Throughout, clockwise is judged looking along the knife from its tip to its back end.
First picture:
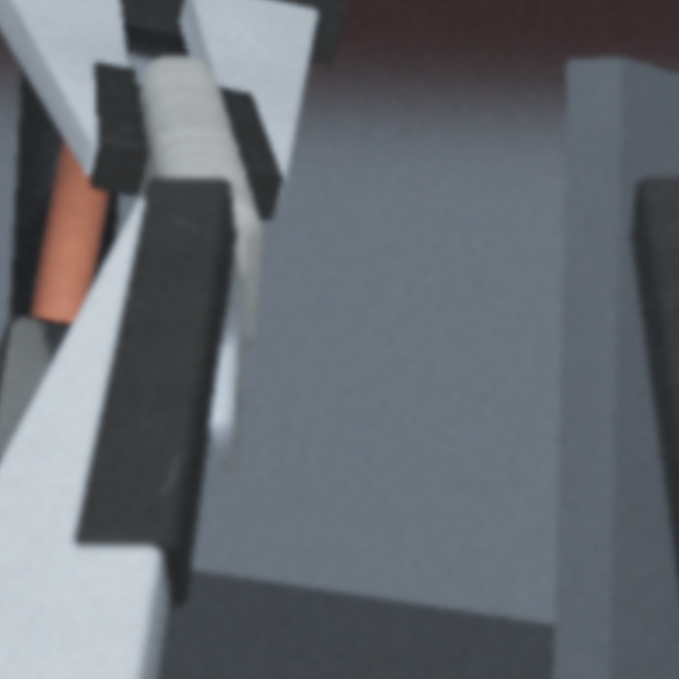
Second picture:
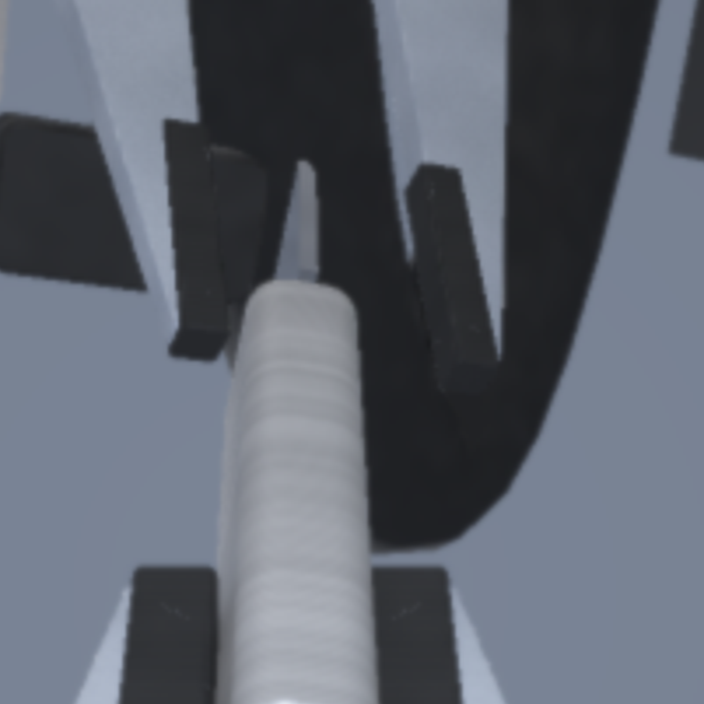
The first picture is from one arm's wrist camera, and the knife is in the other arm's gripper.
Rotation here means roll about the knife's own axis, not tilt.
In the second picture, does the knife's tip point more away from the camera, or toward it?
Away
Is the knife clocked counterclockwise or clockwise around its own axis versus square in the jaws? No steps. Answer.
Counterclockwise
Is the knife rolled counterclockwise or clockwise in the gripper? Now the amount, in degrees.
11° counterclockwise
